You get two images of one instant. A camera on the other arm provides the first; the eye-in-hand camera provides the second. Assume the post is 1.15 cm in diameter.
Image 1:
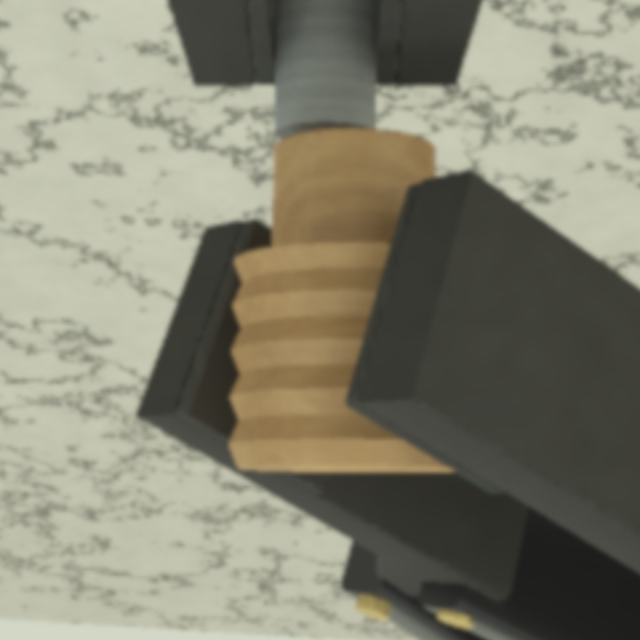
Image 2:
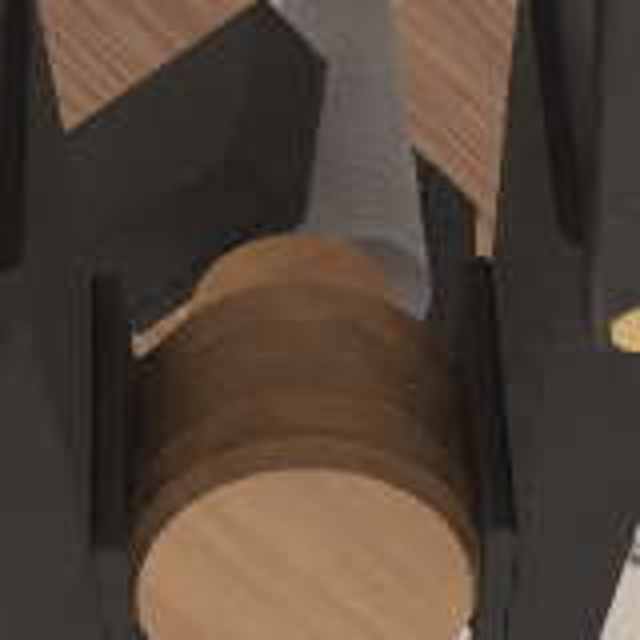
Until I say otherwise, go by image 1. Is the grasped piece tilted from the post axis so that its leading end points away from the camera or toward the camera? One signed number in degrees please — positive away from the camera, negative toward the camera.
1

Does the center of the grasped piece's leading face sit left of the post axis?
No

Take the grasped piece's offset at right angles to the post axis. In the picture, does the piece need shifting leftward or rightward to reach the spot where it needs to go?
It needs shifting leftward.

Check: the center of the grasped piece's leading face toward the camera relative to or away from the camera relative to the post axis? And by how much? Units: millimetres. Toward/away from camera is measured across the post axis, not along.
Toward, 4.5 mm

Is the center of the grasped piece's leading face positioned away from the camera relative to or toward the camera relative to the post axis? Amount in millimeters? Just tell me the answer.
Toward, 4.5 mm
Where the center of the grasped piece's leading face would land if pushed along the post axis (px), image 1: (354, 124)
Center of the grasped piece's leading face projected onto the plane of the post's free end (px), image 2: (294, 304)
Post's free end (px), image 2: (361, 296)
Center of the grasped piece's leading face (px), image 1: (354, 147)
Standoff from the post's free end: 2.6 mm
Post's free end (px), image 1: (325, 133)
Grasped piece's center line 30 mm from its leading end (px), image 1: (354, 436)
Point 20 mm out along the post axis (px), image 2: (375, 444)
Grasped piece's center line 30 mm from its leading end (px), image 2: (304, 568)
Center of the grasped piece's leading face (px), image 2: (295, 322)
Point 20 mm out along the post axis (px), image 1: (325, 315)

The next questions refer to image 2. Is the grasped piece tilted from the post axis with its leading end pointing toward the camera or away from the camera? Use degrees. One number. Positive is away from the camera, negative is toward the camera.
-1
